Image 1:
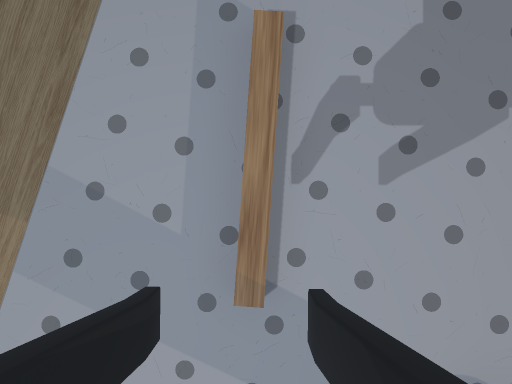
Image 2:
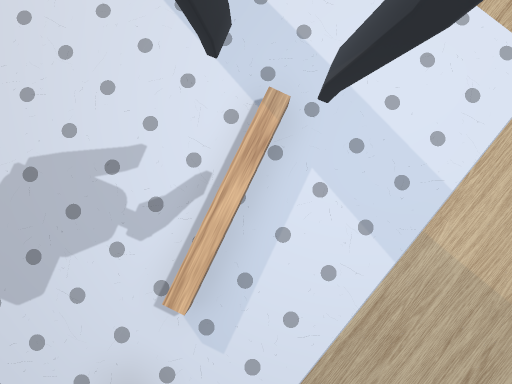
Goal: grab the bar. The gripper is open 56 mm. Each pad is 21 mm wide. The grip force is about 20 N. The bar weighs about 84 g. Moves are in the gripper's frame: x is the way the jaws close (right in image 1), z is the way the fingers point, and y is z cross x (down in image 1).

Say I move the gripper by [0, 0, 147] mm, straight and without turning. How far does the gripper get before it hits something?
All the way

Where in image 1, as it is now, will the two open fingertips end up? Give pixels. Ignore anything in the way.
[210, 252] and [282, 253]

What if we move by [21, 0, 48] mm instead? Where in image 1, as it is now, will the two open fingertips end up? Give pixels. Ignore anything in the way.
[227, 283] and [337, 285]

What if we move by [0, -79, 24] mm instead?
[177, 117] and [303, 119]

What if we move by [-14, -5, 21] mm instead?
[141, 287] and [269, 289]
